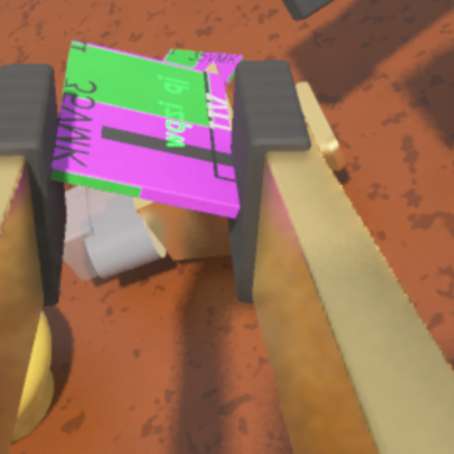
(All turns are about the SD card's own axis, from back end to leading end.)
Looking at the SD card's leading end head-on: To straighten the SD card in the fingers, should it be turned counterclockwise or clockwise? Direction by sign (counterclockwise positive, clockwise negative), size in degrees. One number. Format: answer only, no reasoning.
-16
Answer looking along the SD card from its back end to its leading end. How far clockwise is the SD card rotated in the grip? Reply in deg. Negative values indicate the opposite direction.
16
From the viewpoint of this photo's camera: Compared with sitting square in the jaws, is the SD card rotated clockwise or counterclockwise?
clockwise
